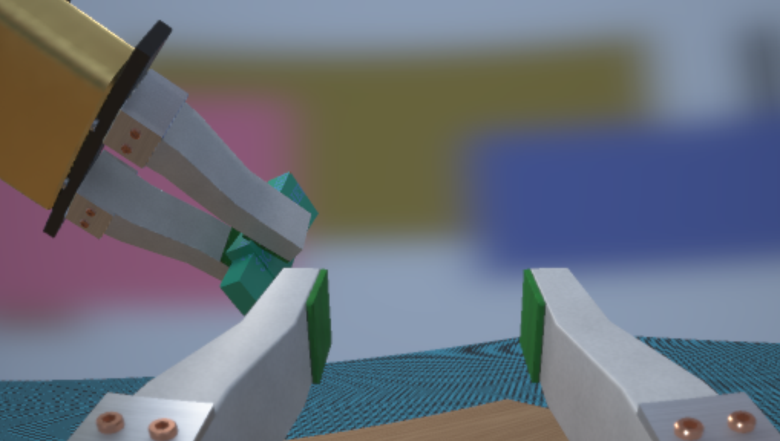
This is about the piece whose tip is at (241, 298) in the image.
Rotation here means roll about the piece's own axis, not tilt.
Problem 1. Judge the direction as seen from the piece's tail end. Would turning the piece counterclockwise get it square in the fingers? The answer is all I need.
No

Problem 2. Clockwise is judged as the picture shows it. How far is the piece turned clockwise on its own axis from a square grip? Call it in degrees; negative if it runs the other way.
20

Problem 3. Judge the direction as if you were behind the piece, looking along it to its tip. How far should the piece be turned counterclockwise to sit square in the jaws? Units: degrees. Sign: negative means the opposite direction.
-20

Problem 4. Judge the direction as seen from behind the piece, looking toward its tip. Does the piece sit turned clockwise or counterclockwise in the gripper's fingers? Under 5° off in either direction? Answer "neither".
Counterclockwise
